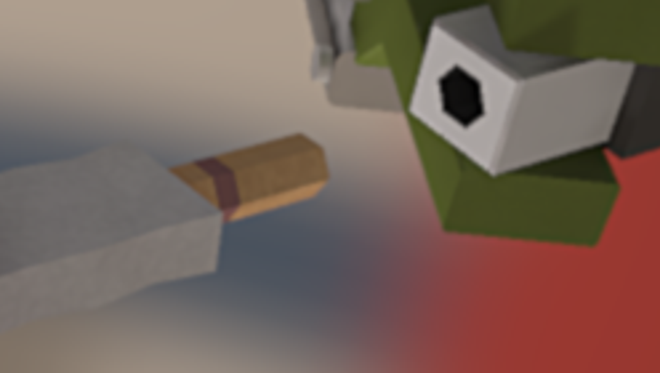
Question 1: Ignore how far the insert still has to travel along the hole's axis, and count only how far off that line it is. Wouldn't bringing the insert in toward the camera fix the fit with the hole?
No
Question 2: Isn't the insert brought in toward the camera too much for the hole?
Yes
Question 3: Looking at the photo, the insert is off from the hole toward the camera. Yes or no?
Yes
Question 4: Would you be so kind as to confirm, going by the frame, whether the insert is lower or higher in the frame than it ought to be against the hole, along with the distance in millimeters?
Lower, 1.9 mm
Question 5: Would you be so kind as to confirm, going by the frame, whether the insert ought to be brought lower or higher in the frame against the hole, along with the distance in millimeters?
Higher, 1.9 mm
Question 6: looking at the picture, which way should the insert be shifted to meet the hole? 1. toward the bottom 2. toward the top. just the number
2
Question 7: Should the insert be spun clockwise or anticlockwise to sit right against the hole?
clockwise
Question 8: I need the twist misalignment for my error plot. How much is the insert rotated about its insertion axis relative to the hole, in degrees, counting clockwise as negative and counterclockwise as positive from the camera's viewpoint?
6.1°
